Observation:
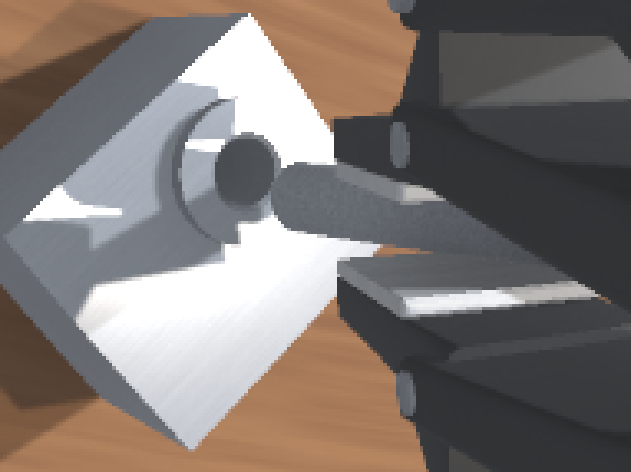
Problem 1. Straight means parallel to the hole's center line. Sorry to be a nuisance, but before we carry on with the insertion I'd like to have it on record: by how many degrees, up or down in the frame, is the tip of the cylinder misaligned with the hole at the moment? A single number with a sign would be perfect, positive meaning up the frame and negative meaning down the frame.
-2°

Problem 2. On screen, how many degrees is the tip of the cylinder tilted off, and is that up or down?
2°, down

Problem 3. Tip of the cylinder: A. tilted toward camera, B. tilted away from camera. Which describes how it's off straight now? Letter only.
A

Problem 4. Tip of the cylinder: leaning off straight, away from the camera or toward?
Toward

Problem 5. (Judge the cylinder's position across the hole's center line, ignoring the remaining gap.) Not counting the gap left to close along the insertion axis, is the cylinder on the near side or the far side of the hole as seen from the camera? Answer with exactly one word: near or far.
far

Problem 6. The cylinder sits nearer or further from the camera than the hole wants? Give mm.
Further, 4.7 mm.

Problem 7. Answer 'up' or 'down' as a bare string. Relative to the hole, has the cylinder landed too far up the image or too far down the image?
down

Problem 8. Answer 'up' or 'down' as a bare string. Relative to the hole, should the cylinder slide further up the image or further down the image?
up

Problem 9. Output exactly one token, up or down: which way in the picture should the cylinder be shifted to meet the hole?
up
